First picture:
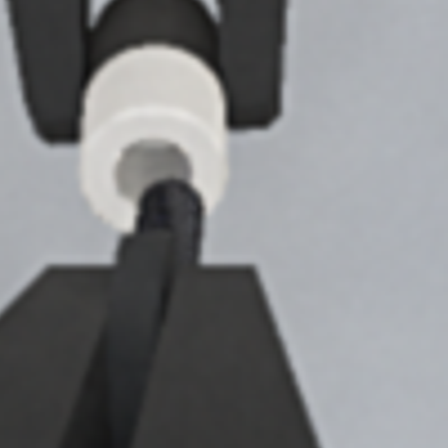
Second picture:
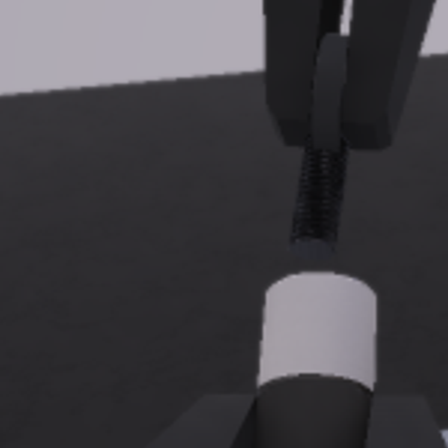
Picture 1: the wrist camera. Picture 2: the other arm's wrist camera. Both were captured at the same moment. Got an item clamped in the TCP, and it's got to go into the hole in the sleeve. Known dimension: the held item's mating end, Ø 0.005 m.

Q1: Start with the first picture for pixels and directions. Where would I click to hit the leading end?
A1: [171, 206]
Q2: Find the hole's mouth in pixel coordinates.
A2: [153, 174]
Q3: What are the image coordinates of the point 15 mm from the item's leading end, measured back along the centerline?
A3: [153, 328]
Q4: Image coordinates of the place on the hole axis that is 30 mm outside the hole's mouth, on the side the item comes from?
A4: [151, 437]
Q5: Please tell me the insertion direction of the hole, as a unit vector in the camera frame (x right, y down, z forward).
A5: [-0.08, -0.31, 0.95]
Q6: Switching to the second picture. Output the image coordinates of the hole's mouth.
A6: [321, 294]
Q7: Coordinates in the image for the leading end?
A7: [311, 251]
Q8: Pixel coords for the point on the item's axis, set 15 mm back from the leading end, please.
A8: [330, 126]
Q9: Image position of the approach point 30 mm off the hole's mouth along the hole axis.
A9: [336, 51]
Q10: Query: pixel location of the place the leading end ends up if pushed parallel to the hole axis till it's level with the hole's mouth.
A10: [308, 294]
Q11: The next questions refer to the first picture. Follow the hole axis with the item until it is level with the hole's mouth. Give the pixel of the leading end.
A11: [171, 173]
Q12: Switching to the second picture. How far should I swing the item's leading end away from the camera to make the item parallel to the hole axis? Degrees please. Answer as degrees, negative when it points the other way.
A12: -1
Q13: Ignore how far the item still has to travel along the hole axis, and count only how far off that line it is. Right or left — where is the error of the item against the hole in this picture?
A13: Left
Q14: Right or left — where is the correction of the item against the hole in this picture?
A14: Right
